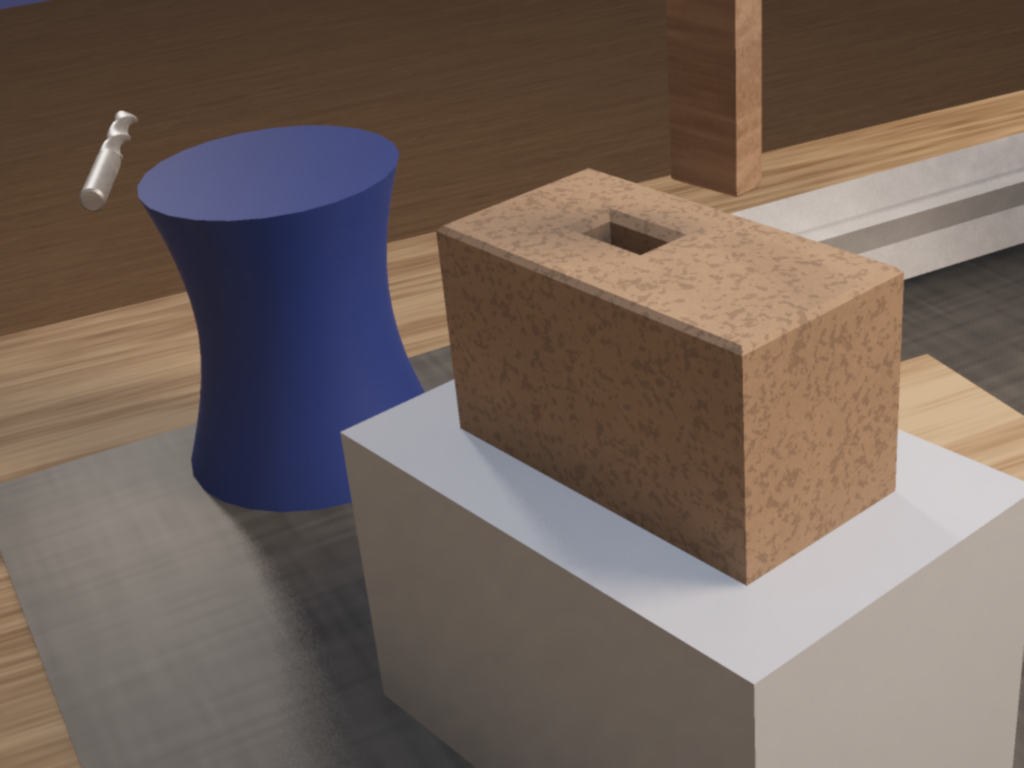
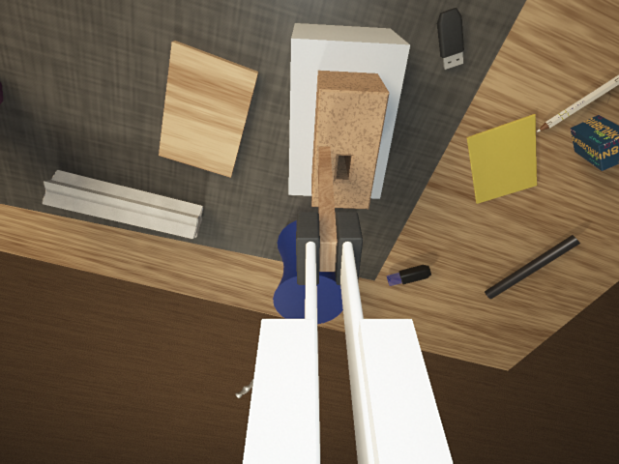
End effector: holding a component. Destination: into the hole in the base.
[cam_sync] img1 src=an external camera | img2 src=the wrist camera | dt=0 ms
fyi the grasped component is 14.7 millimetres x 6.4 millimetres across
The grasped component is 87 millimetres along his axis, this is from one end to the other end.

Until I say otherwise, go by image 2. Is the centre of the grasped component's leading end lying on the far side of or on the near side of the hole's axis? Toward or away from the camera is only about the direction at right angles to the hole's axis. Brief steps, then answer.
Image 2: tip at (324, 158), hole at (343, 169)
Image 1: tip at (715, 183), hole at (624, 230)
Let g be the gap along the axis, d the offset away from image 2's camera, and s the offset to the right in image 2
s ≈ -10.7 mm
In image 2 it looks -7.9 mm out along the axis: 0.46 g + 0.89 d + 0.05 s = -7.9
In image 1 it looks 7.0 mm out along the axis: 0.92 g + 0.23 d - 0.32 s = 7.0
Solving: g = 6.8 mm, d = -11.8 mm
So: near side
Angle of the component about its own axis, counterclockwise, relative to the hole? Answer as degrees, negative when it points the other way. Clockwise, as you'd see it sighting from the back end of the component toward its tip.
3
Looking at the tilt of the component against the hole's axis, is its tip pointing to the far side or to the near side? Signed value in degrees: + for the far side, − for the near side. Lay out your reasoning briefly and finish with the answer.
Tip at (324, 158)
50 mm back along its center line: (325, 205)
If it were straight, that would be at (327, 205)
The difference has a component of 0.3 px to the near side
At about 1.82 px/mm, that's 0.3 / 1.82 = 0.2 mm
Its back end leans asin(0.2 / 50) = 0° that way
So: 0
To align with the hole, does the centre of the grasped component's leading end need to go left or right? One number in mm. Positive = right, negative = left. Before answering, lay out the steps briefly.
Tip at (324, 158), hole at (343, 169)
Gap along the axis ≈ 7.0 mm
Pushed straight in, it lands at (323, 153)
Its miss has a component of 18.0 px left
Scale that way ≈ 1.68 px/mm
Offset = 18.0 / 1.68 = 10.7 mm
So: 10.7
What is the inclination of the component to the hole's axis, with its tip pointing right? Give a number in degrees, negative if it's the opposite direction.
1
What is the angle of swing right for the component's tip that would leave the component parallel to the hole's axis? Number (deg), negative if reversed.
-1
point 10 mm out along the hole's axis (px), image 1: (621, 176)
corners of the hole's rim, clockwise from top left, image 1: (576, 226), (609, 213), (673, 235), (640, 249)
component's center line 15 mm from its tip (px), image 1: (714, 99)
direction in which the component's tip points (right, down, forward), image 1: [0.08, 0.88, 0.47]
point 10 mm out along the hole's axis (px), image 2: (345, 176)
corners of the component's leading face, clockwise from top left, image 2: (319, 146), (329, 147), (328, 169), (319, 169)
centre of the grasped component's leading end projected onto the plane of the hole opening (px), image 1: (716, 221)
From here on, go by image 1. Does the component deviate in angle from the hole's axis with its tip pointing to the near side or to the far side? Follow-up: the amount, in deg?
1 deg to the near side
